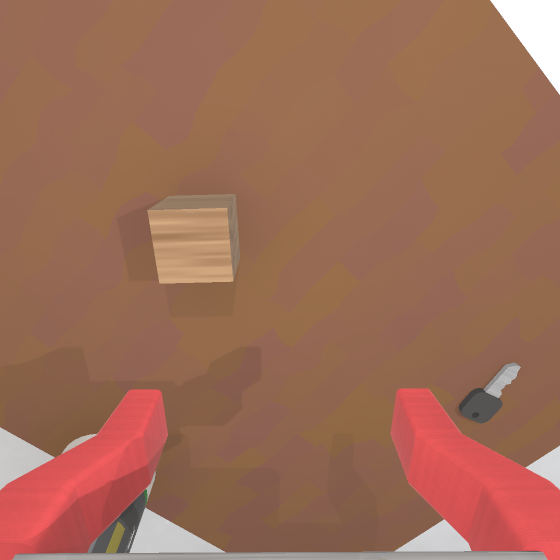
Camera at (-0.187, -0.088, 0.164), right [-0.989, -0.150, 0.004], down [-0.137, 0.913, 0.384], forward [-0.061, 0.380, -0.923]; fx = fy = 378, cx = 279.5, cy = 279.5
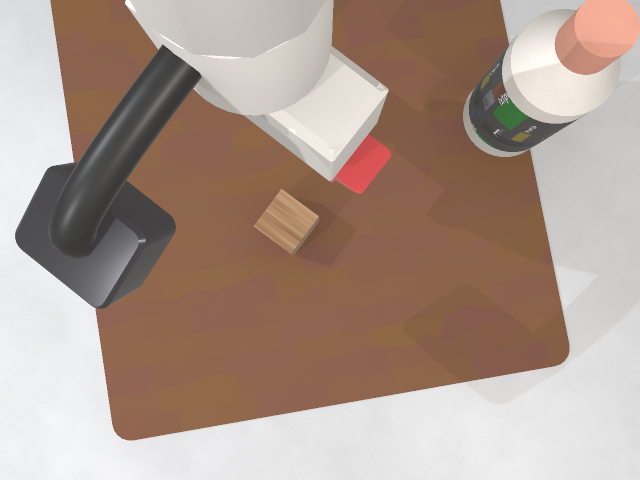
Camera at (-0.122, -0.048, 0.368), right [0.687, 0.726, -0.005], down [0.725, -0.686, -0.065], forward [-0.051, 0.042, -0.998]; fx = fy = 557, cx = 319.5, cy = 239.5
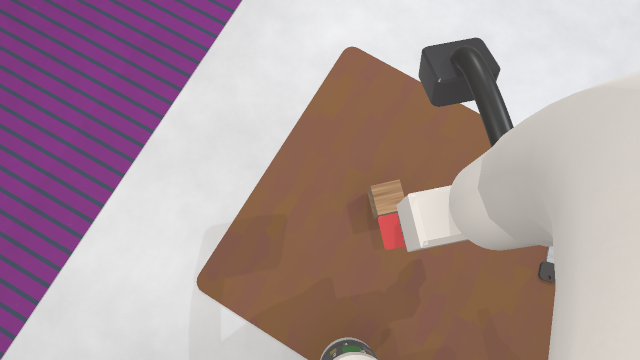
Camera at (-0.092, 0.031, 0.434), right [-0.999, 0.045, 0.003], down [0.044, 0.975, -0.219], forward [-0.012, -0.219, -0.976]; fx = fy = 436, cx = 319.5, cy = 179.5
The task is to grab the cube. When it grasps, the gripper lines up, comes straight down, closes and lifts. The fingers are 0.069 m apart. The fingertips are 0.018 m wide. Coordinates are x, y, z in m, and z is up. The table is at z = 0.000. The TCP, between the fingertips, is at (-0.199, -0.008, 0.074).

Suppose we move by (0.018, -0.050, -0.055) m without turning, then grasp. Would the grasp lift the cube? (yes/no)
no

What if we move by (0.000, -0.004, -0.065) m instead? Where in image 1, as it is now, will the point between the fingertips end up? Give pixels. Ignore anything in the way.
(280, 305)

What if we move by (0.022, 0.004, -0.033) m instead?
(219, 355)

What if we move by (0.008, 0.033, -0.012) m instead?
(243, 457)
